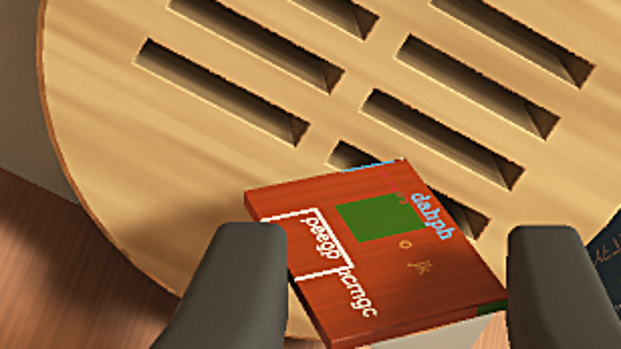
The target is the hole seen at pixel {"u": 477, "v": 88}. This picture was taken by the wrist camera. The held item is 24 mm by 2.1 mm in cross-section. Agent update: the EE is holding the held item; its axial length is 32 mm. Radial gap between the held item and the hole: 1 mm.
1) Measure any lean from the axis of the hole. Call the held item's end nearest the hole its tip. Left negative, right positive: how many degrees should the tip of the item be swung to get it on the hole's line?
12°

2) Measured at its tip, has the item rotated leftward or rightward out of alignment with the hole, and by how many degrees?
Leftward, 12°

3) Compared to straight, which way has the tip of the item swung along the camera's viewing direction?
Toward the camera

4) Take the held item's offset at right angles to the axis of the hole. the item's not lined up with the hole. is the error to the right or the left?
to the left

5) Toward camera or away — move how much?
2 mm toward the camera.

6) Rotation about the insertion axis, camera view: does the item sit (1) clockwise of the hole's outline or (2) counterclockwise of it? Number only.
2

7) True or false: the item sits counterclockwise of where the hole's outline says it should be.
True.

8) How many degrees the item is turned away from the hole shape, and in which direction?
32° counterclockwise
